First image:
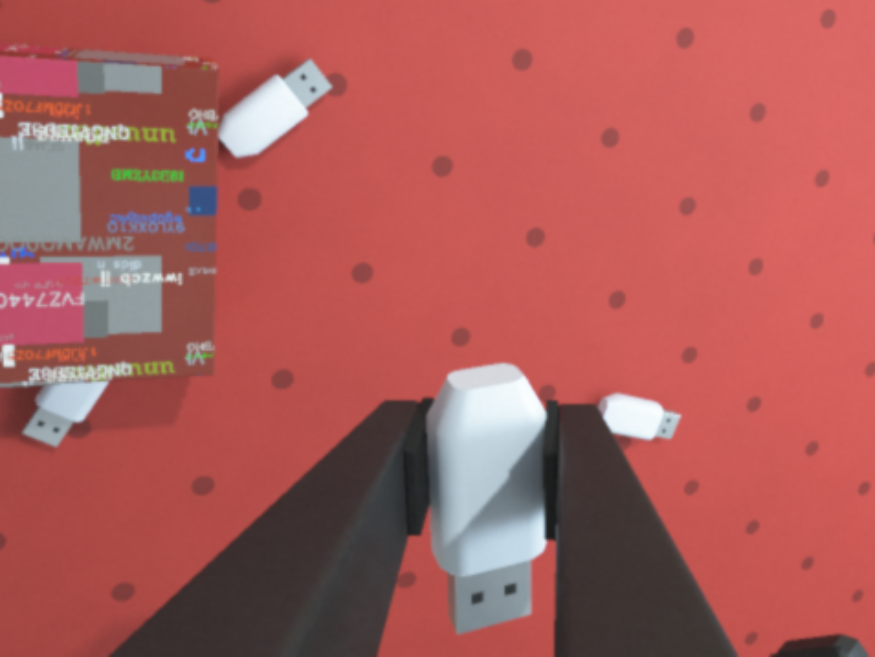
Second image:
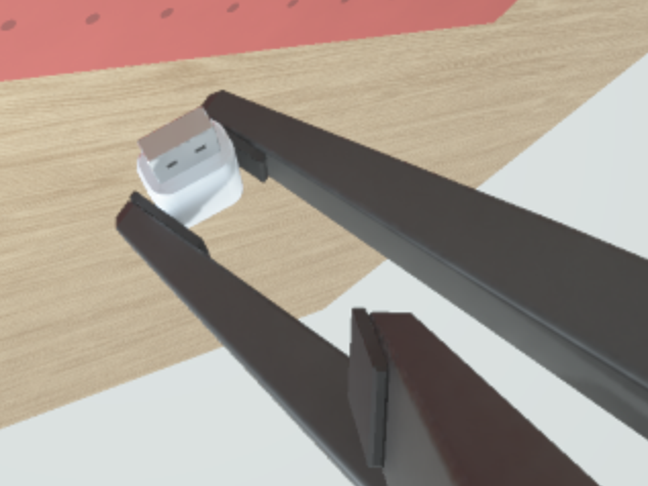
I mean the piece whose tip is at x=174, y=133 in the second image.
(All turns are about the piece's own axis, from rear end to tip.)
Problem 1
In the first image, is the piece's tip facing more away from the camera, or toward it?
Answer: Away
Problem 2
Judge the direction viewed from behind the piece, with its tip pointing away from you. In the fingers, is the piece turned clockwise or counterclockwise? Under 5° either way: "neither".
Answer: Counterclockwise
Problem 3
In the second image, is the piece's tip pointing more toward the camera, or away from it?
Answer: Toward
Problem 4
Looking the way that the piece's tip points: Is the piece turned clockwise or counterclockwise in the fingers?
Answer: Counterclockwise
